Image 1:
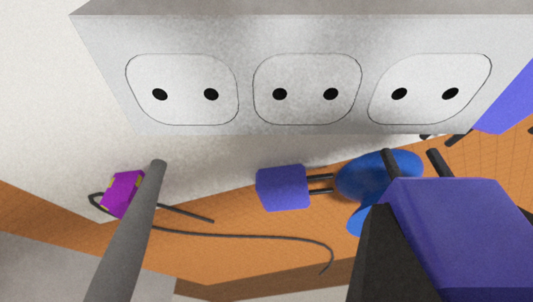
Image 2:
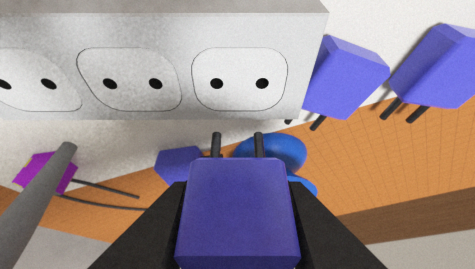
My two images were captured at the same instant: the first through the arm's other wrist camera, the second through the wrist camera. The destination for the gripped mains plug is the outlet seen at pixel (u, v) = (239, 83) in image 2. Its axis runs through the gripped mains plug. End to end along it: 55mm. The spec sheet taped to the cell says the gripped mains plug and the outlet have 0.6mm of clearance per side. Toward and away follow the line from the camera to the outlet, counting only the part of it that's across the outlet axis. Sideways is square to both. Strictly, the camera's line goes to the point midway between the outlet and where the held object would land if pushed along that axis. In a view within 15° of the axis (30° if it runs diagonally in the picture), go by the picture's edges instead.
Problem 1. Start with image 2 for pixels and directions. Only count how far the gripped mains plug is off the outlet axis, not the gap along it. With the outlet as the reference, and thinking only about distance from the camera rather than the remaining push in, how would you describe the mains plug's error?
Further from the camera than the target
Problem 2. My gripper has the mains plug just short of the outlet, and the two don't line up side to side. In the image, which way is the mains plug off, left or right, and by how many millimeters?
Left, 1 mm
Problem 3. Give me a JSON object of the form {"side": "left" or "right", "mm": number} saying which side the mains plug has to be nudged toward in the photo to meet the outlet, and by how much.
{"side": "right", "mm": 1}
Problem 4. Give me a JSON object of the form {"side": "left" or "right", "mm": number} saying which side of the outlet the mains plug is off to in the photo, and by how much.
{"side": "left", "mm": 1}
